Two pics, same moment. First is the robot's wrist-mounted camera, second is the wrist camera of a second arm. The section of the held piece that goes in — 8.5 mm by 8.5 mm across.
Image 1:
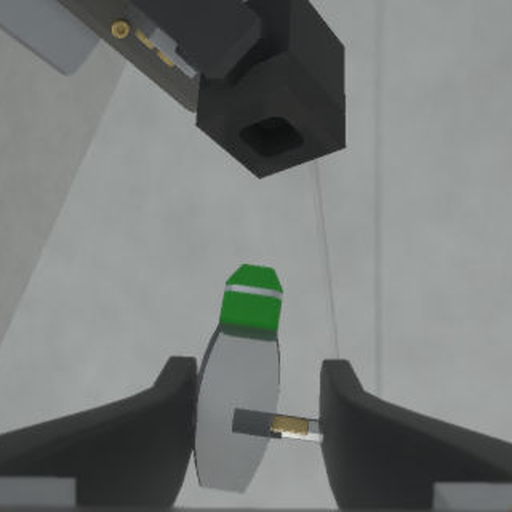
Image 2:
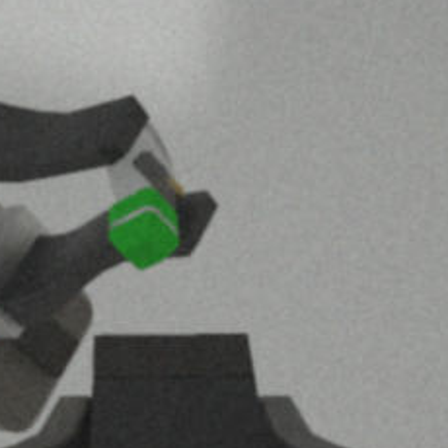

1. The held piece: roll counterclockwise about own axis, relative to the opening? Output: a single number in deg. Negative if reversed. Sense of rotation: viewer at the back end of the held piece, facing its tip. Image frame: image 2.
-36

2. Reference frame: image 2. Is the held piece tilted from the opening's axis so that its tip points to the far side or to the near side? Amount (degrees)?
Far side, 8°

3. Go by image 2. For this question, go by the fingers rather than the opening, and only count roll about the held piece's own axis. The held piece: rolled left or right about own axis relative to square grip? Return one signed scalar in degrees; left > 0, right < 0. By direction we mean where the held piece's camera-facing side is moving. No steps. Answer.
0
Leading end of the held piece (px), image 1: x=257, y=272
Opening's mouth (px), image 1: x=272, y=138
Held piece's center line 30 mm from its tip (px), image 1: x=224, y=472
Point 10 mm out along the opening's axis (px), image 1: x=270, y=188
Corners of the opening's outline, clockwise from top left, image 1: x=234, y=133, x=279, y=114, x=309, y=144, x=265, y=160
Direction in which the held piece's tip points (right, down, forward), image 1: [0.14, -0.92, 0.36]
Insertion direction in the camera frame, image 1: [0.02, -0.90, 0.43]
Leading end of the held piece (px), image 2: x=144, y=255
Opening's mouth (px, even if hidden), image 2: x=168, y=384
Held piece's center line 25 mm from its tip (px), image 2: x=140, y=149
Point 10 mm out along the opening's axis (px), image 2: x=165, y=330
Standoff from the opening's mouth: 26.5 mm
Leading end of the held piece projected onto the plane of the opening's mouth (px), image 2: x=150, y=384
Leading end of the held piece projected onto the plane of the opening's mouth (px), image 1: x=264, y=131
